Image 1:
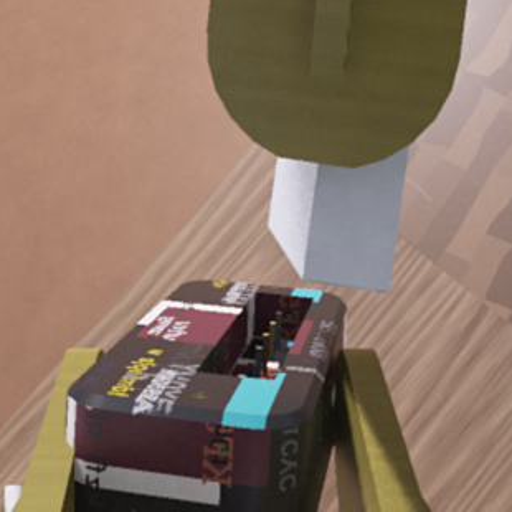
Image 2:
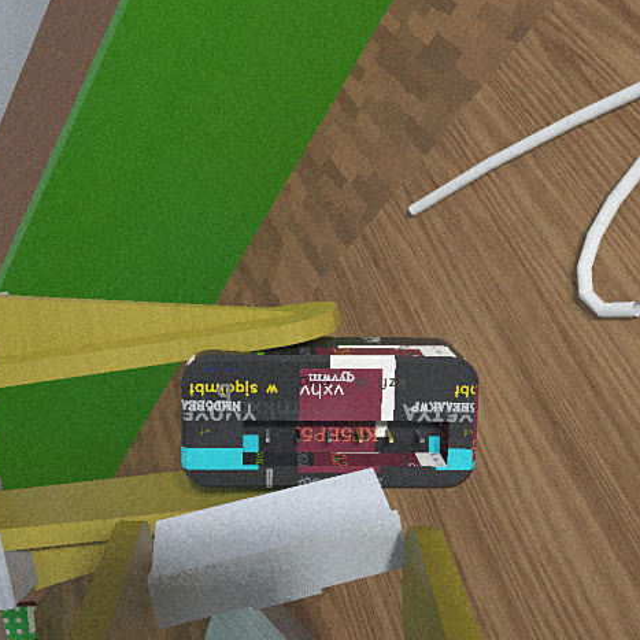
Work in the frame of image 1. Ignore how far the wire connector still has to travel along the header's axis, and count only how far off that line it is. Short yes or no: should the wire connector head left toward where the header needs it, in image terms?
Yes
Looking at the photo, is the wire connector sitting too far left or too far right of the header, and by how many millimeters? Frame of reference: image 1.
Too far right, 6 mm
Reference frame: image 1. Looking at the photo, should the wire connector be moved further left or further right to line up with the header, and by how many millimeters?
Further left, 6 mm
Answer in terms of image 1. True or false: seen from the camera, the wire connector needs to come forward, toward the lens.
False
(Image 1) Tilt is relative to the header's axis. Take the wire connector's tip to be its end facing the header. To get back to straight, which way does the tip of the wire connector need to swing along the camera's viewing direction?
Away from the camera
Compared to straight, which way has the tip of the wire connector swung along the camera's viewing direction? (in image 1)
Toward the camera
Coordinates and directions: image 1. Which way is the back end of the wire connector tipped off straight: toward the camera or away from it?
The back end is tipped away from the camera.
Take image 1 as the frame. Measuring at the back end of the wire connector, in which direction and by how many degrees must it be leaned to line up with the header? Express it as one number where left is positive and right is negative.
+5°
